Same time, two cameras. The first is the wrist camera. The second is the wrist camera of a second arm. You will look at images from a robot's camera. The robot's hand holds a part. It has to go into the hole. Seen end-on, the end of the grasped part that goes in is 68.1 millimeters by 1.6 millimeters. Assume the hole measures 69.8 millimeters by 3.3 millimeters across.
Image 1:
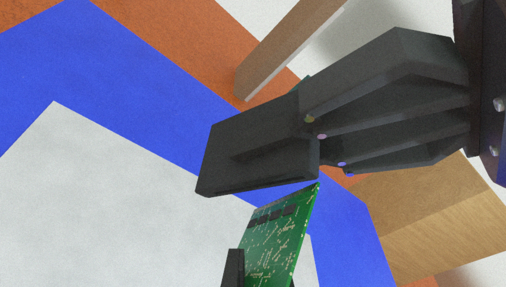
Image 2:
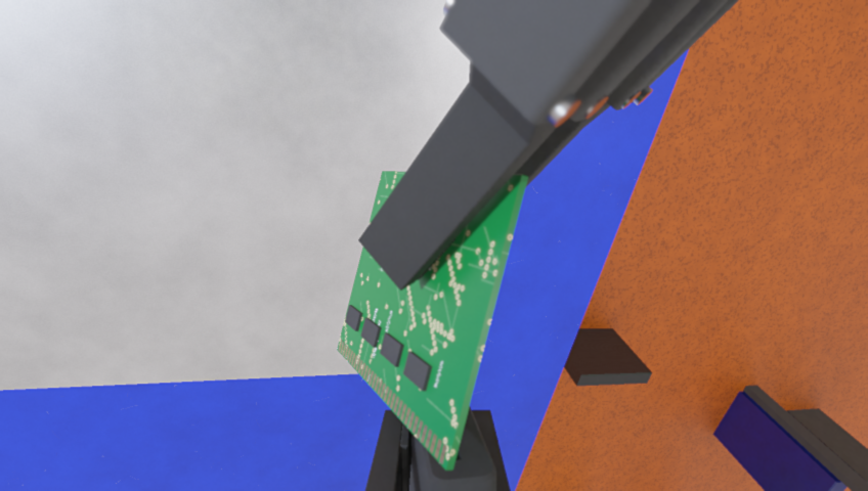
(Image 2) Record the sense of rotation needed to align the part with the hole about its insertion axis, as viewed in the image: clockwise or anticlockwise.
clockwise
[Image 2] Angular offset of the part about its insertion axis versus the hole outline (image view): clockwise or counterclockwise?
counterclockwise
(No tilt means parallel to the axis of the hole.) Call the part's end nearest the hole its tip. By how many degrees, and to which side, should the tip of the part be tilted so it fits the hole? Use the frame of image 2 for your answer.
16° to the right
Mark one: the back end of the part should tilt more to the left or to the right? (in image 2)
left
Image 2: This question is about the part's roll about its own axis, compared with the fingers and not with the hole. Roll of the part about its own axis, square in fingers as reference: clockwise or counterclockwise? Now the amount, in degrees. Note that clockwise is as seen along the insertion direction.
clockwise, 31°
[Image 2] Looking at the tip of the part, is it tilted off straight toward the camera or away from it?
Toward
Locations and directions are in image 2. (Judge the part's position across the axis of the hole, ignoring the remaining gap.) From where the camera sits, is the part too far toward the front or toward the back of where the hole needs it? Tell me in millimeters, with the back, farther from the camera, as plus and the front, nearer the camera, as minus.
-11.6 mm
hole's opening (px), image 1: (253, 186)
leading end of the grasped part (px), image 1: (282, 198)
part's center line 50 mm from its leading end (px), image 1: (249, 283)
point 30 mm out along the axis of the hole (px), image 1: (245, 238)
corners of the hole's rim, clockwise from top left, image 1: (212, 192), (302, 175), (306, 178), (216, 194)
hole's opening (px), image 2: (433, 385)
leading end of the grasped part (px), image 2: (380, 395)
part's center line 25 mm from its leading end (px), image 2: (405, 299)
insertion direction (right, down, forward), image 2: [0.02, 0.99, 0.15]
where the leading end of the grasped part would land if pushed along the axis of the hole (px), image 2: (381, 408)
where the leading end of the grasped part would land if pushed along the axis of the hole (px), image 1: (282, 192)
